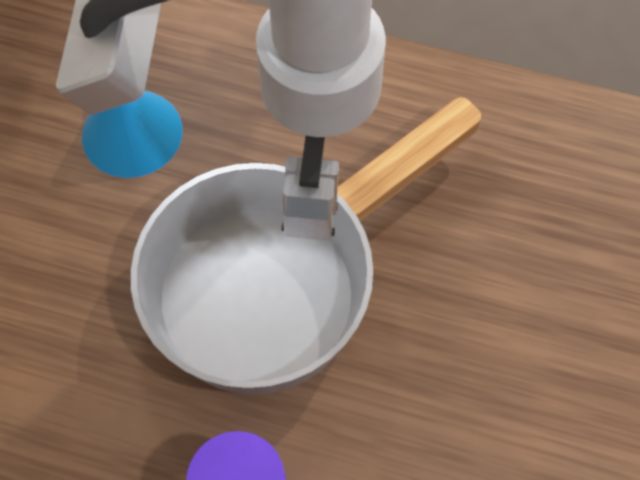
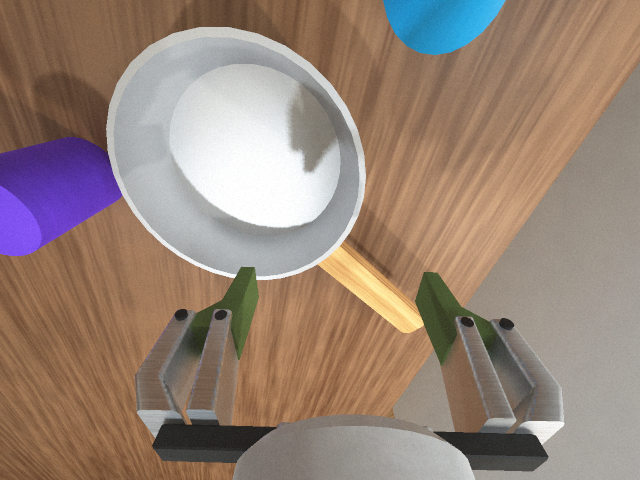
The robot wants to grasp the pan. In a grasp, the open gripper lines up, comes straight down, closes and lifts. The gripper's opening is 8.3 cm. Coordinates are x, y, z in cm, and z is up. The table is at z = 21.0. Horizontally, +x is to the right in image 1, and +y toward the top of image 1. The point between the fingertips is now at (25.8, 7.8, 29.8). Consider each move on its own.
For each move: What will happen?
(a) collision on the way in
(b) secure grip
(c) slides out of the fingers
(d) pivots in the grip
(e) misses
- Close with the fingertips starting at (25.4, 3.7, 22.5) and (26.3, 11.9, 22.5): d
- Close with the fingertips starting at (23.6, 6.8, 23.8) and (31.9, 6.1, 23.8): d
